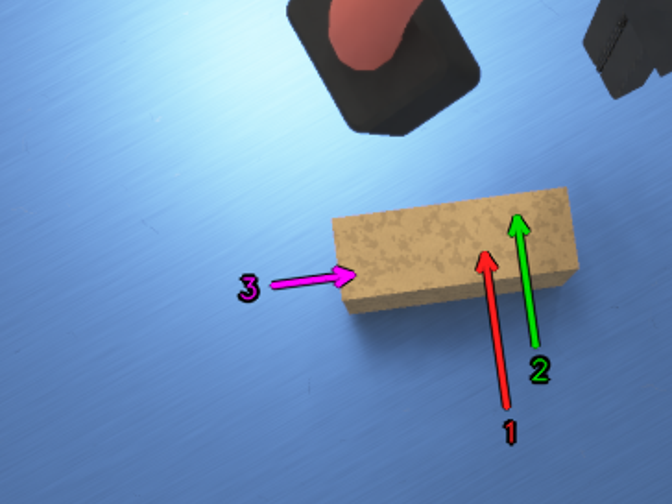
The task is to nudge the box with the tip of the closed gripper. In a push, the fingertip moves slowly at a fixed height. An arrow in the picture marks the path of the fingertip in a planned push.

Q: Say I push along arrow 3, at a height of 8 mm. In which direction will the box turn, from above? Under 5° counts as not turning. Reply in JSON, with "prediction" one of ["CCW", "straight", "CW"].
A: {"prediction": "straight"}
